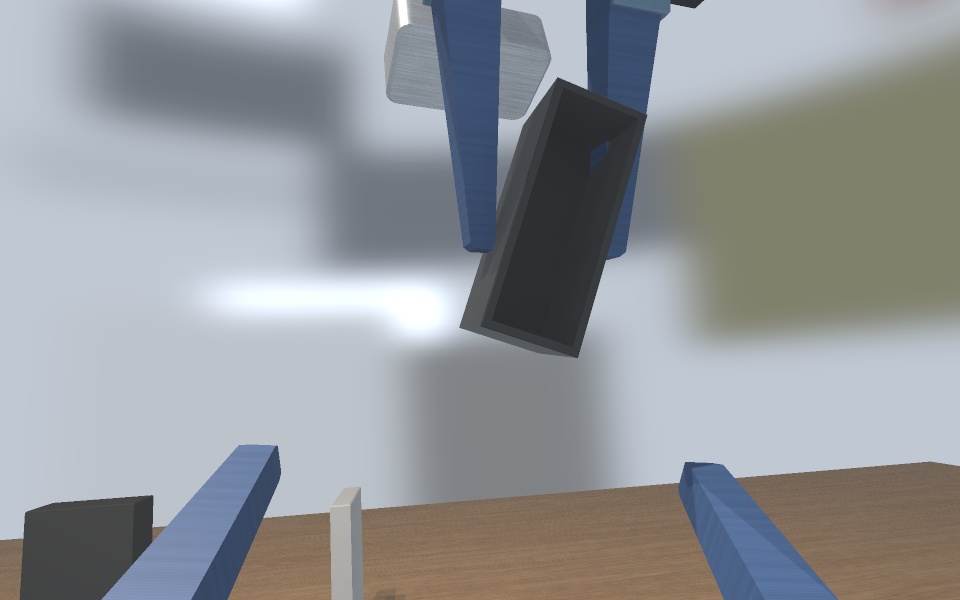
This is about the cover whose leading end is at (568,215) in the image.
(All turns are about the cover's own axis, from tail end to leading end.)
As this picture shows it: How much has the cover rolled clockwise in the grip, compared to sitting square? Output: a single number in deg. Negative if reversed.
17
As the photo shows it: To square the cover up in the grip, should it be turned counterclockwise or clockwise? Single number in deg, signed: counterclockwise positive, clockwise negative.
17
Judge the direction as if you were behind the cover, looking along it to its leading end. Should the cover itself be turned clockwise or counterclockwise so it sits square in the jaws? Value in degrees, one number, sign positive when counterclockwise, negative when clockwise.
-17
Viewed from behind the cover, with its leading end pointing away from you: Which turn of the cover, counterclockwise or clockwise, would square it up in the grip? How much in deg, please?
Clockwise, 17°
